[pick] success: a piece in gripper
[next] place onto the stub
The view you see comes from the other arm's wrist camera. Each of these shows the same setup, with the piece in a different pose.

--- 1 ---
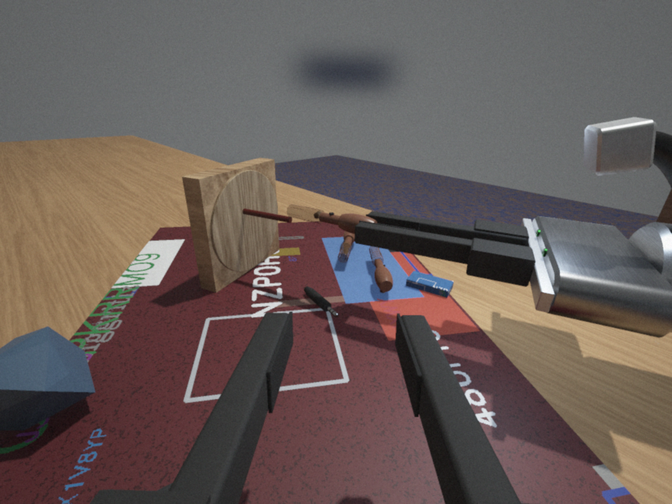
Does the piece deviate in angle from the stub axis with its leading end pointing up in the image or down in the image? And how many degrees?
1.6° up

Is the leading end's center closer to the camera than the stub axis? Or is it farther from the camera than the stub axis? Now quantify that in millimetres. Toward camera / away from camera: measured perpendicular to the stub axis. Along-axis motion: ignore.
4.1 mm closer

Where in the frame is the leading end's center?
x=290, y=210

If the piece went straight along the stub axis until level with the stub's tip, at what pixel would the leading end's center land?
x=289, y=210

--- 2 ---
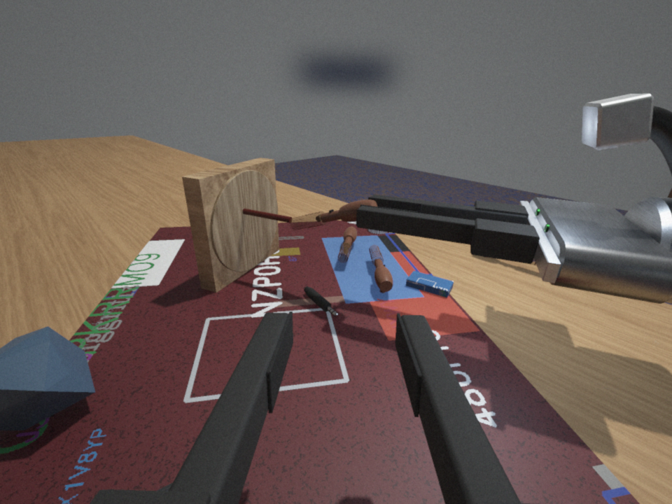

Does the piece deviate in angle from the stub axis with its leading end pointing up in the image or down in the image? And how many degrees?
17.6° down

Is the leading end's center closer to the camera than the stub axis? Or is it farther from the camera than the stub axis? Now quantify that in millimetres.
1.2 mm farther

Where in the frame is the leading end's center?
x=293, y=224

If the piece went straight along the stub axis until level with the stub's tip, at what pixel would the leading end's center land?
x=290, y=223

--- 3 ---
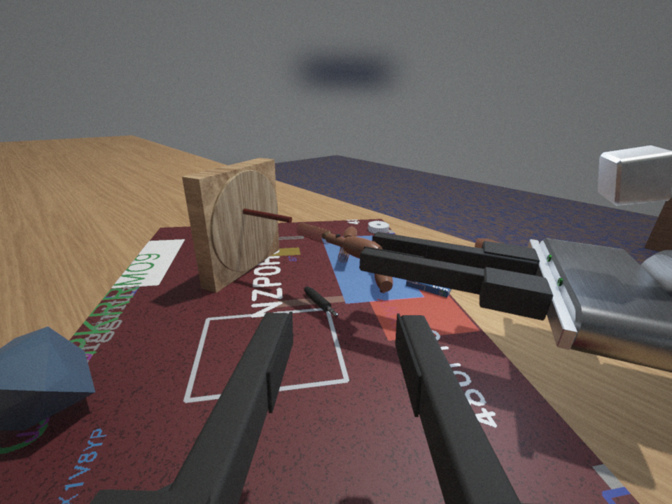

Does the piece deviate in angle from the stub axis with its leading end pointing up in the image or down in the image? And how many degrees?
5.0° up

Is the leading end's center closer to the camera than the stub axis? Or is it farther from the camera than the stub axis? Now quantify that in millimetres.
2.0 mm closer

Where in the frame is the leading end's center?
x=300, y=228

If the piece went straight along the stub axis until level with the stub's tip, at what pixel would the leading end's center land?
x=288, y=226

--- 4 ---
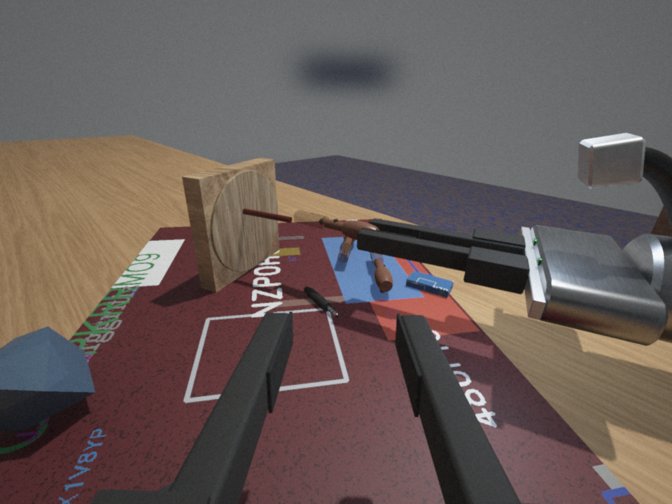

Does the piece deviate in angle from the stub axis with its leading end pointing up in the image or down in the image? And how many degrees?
2.5° up

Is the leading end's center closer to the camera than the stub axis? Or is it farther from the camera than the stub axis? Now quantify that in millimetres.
8.6 mm farther

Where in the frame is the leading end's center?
x=297, y=216

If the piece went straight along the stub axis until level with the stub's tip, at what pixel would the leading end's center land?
x=296, y=216

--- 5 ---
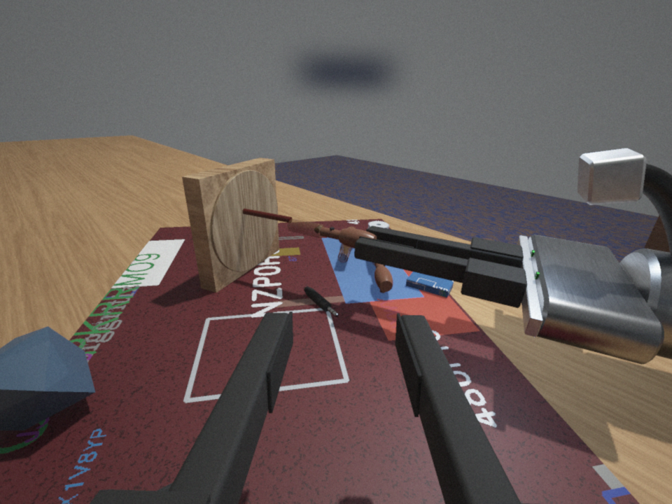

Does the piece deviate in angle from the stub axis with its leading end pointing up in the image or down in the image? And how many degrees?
1.0° up

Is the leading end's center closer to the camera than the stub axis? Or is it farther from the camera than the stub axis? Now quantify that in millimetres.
1.6 mm farther

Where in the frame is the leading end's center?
x=291, y=224

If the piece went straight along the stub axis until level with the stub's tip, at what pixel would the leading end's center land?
x=290, y=224

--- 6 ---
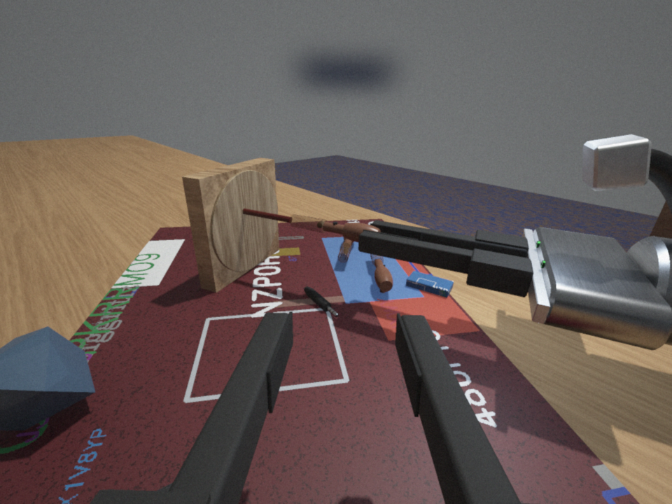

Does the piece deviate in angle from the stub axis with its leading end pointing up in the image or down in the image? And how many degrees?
0.0°

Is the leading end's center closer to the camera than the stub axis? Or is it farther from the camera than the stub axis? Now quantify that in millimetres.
0.0 mm

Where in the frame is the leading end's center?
x=292, y=220

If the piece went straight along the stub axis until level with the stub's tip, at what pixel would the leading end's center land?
x=290, y=219

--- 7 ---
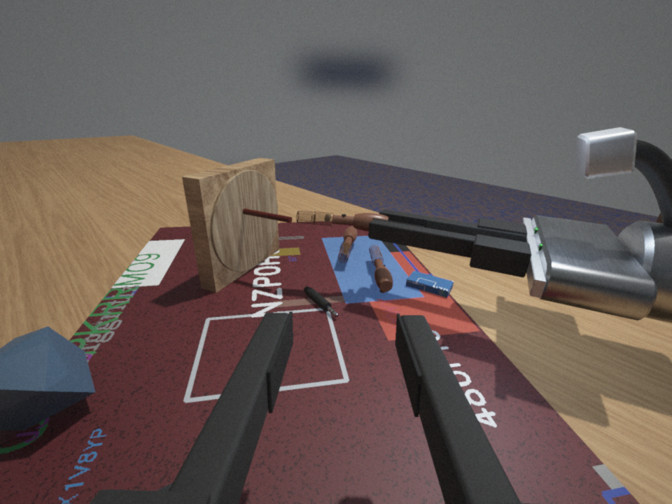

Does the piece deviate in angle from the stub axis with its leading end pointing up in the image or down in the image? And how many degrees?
6.0° down

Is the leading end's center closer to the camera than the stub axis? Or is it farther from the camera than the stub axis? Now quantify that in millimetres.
1.6 mm farther

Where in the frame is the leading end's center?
x=297, y=216

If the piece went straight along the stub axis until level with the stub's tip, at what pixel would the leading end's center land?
x=292, y=215

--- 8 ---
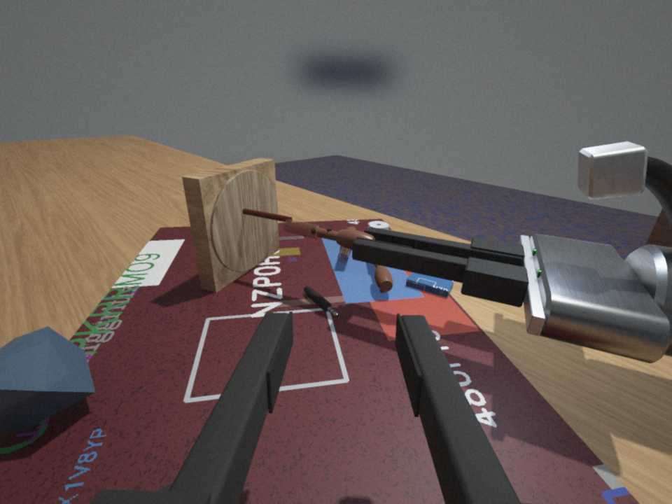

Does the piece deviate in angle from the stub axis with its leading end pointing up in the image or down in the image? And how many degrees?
1.0° up

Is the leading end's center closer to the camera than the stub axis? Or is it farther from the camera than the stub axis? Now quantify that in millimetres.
5.4 mm closer

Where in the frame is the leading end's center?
x=286, y=225

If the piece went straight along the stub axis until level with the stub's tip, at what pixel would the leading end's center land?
x=286, y=225
